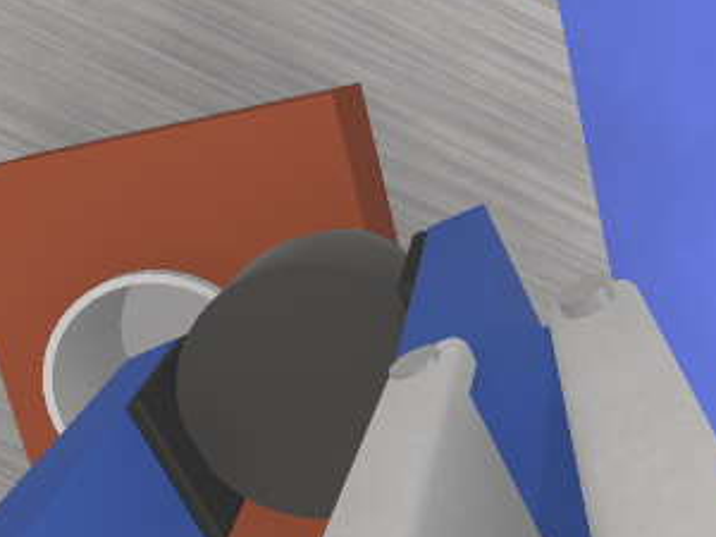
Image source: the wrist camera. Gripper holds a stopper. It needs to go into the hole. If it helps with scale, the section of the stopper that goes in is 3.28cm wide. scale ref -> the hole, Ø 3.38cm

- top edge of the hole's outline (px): (151, 282)

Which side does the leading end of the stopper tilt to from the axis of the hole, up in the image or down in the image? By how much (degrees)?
up, 6°

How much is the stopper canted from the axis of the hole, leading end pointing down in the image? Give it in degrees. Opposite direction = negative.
-6
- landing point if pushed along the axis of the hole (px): (352, 302)
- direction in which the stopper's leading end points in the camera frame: [0.02, -0.31, 0.95]

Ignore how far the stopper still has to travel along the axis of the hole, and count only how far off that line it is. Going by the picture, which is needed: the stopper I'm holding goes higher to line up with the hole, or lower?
lower
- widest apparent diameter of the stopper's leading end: 163 px
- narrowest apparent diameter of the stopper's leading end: 150 px
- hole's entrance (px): (158, 386)
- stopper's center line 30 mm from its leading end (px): (318, 388)
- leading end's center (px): (350, 306)
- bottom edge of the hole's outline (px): (165, 486)
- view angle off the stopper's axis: 22°

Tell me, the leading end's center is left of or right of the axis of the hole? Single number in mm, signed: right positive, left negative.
31

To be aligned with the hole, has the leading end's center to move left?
yes
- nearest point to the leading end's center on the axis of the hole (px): (153, 392)
